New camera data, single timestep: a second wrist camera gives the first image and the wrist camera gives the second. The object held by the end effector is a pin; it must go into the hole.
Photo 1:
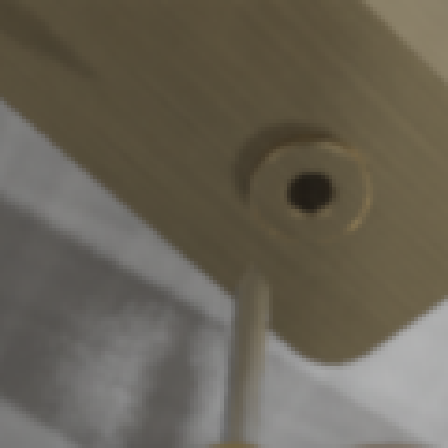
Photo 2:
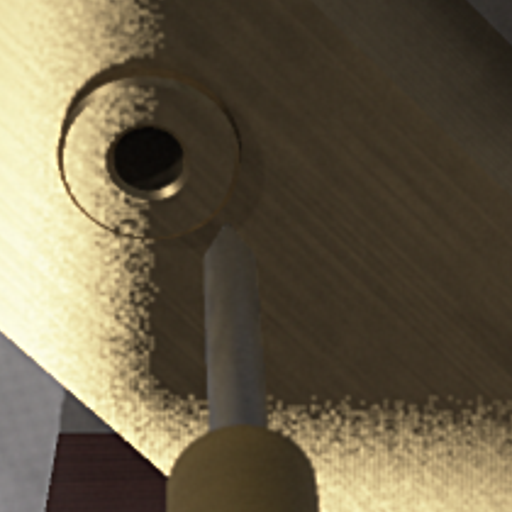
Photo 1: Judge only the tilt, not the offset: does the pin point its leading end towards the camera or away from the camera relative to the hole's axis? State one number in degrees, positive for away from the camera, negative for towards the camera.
-1
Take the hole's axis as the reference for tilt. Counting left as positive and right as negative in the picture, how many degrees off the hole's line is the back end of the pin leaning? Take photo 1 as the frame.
3°
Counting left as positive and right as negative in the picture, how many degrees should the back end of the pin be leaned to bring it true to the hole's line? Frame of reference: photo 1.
-3°
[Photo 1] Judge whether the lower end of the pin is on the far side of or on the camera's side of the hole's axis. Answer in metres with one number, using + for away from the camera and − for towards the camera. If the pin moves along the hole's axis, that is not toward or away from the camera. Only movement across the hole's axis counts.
0.0006
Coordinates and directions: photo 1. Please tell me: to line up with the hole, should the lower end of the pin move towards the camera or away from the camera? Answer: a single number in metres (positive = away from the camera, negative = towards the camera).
-0.0006
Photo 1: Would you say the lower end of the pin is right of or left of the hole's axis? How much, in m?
Left, 0.0054 m
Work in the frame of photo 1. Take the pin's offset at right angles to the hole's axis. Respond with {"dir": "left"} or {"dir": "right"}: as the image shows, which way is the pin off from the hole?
{"dir": "left"}
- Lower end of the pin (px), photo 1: (254, 264)
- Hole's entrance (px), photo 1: (310, 195)
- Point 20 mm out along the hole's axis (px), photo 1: (319, 324)
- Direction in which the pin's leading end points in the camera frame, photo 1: [0.09, -0.57, 0.82]
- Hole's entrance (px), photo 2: (148, 162)
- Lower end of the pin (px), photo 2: (227, 226)
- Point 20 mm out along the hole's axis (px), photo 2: (126, 327)
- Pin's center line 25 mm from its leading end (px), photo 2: (240, 461)
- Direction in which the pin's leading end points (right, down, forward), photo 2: [-0.03, -0.40, 0.92]
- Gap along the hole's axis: 0.0100 m
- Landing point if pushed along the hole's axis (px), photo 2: (232, 149)
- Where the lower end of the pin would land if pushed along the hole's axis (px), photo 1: (253, 203)
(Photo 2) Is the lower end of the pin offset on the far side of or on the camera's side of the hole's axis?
Camera's side
